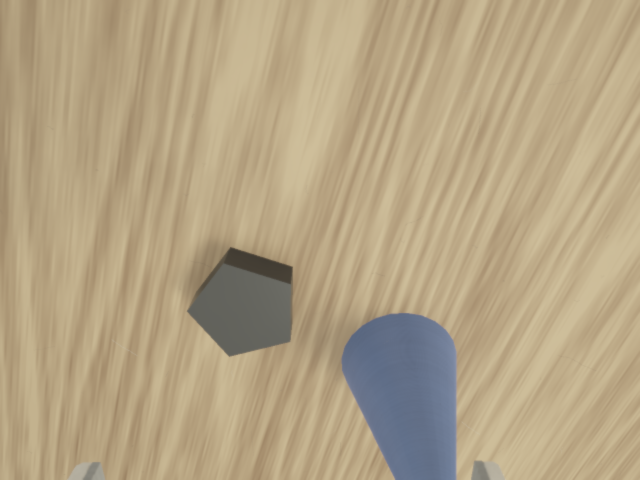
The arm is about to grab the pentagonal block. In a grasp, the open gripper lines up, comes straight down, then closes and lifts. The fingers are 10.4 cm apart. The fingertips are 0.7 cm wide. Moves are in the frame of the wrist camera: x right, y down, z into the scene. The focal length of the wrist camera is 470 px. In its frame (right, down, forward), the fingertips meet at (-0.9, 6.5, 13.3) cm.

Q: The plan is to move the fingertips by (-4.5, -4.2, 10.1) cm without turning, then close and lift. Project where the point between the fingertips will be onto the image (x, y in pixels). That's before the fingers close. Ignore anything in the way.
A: (211, 285)

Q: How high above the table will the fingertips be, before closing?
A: 0.7 cm

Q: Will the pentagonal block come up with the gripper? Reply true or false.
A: true
